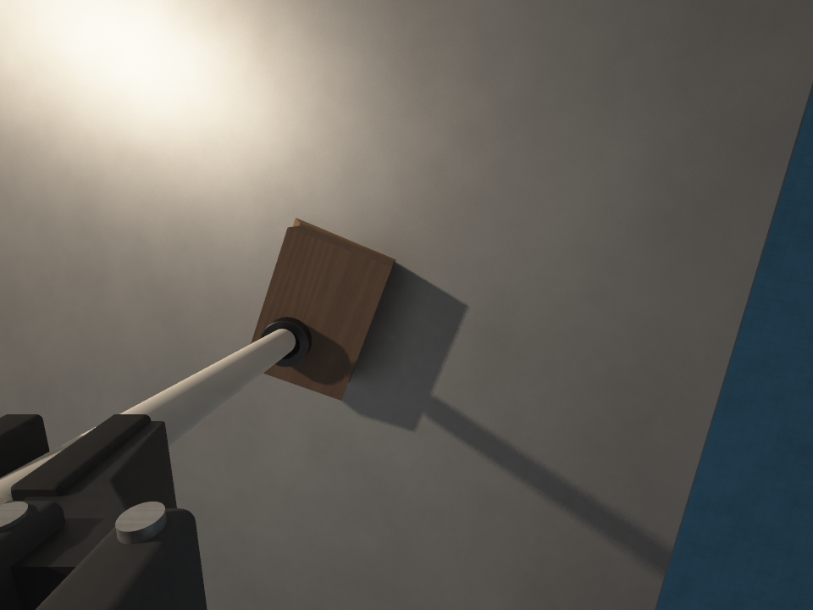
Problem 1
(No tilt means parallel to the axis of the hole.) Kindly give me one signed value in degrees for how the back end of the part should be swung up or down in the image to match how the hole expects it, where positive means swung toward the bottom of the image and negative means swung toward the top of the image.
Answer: +7°
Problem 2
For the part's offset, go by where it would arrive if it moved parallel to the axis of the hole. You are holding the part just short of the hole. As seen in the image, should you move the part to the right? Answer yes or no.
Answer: No
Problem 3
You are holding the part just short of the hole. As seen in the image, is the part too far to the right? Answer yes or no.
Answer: Yes
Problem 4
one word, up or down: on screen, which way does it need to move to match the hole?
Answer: down
